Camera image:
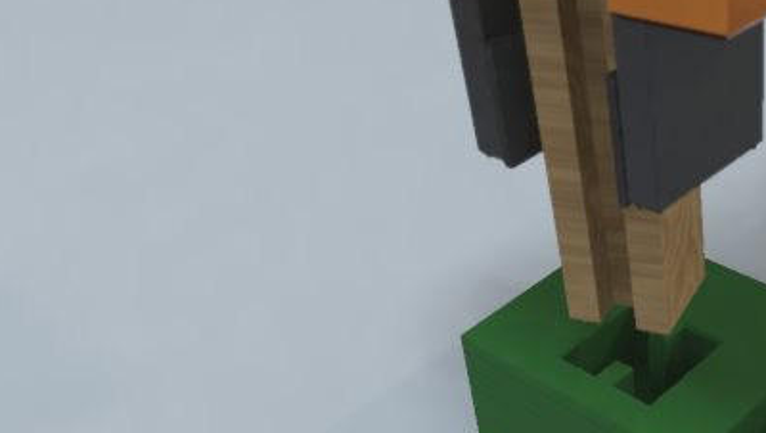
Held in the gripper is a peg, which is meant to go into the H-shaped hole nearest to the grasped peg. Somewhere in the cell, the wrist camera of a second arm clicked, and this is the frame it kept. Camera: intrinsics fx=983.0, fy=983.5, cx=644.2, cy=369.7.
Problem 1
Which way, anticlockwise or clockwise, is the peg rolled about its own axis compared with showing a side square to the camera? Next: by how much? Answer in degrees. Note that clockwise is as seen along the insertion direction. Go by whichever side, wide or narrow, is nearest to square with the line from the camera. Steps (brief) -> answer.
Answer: Across its leading end, its midline runs from (594, 291) to (685, 306)
Square to the camera, that would run from (590, 303) to (687, 293)
So it's rolled about 26° clockwise
Answer: 26 degrees clockwise
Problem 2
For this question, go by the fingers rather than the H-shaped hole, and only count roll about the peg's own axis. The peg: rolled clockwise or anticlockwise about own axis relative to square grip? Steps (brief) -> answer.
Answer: Across its leading end, its midline runs from (594, 291) to (685, 306)
Square in the fingers, that would run from (602, 284) to (678, 314)
So it's rolled about 17° anticlockwise
Answer: Anticlockwise
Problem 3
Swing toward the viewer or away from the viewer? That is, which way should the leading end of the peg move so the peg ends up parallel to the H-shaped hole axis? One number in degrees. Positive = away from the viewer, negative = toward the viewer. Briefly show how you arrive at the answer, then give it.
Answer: Leading end at (639, 298)
30 mm back along its center line: (619, 107)
If it were straight, that would be at (632, 111)
The difference has a component of 5.4 px away from the viewer
At about 3.58 px/mm, that's 5.4 / 3.58 = 1.5 mm
Its upper end leans asin(1.5 / 30) = 3° that way, so its leading end points toward the viewer
Answer: 3
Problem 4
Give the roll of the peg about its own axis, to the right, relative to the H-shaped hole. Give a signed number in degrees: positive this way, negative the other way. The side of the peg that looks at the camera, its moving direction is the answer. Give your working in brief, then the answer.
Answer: Across its leading end, its midline runs from (594, 291) to (685, 306)
Matched to the H-shaped hole, that would run from (602, 284) to (678, 314)
So it's rolled about 17° to the right
Answer: 17
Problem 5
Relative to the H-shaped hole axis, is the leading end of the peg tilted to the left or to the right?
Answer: Right
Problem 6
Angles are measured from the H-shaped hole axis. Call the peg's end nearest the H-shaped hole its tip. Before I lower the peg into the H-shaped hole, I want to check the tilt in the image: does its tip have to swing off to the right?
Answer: No
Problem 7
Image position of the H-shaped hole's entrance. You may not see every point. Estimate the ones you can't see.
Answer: (640, 348)
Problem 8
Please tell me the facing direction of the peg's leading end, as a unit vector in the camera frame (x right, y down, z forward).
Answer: [0.08, 0.78, 0.62]
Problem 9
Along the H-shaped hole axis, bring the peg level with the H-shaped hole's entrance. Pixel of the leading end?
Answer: (640, 349)
